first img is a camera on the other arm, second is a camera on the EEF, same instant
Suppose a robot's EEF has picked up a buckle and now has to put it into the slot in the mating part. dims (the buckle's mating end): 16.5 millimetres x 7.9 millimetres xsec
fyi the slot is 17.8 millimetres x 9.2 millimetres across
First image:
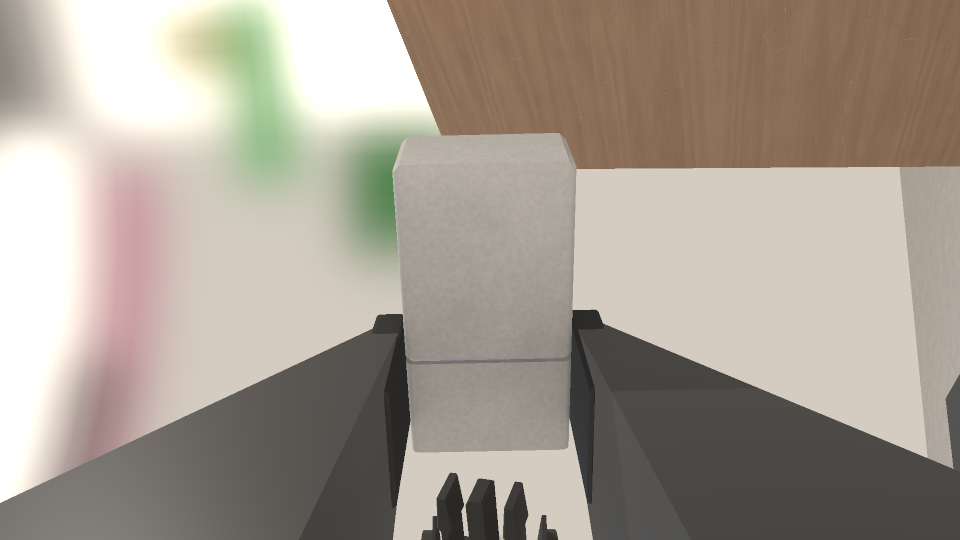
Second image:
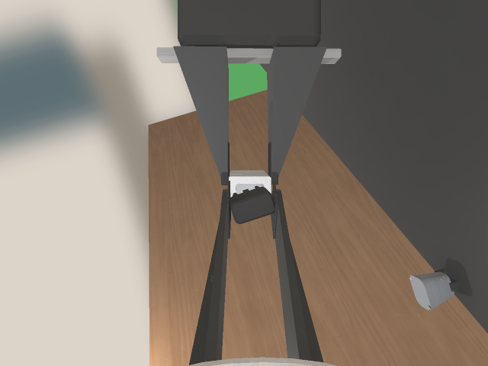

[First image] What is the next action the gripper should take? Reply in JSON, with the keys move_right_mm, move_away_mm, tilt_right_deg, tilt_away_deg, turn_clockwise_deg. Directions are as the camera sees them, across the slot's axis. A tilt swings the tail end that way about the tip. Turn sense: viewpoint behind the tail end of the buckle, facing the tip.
{"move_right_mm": 2.2, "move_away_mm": -0.6, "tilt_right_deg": -3, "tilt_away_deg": 0, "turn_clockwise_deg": 17}
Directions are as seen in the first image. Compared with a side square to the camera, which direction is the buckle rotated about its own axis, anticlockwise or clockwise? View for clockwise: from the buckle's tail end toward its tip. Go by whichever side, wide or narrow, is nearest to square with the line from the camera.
Anticlockwise
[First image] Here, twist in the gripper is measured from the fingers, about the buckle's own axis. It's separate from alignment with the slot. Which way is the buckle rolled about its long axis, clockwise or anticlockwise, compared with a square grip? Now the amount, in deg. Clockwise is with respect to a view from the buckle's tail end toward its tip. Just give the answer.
17° anticlockwise
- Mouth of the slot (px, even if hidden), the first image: (489, 420)
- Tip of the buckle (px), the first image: (479, 490)
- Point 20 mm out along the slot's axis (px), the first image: (491, 507)
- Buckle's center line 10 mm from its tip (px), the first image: (483, 531)
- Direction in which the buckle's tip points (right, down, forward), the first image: [-0.08, -0.90, -0.42]
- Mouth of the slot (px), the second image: (249, 190)
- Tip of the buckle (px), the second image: (247, 195)
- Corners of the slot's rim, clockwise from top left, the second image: (235, 183), (264, 183), (263, 198), (235, 198)
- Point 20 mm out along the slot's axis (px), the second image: (251, 195)
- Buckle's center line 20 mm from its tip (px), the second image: (250, 201)
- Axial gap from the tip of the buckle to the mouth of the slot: 16 mm
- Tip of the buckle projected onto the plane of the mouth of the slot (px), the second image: (246, 191)
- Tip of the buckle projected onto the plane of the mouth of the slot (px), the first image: (477, 418)
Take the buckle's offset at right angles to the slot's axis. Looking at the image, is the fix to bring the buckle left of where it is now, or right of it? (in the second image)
The fix is to bring it right.
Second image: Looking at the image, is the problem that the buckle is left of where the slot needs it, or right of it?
It's left of it.
